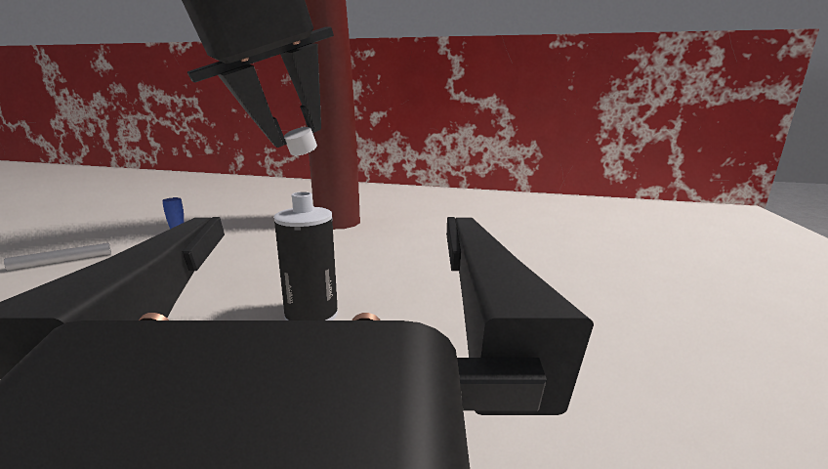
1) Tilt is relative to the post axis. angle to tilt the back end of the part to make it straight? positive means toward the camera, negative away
-13.3°
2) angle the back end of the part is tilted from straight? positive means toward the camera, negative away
+13.3°
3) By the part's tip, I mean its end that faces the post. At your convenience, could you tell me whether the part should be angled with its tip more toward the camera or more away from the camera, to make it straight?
Toward
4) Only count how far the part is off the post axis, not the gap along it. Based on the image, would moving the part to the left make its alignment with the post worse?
No
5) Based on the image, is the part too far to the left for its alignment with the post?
No
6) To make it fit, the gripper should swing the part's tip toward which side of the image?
Left
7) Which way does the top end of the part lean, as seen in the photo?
Left
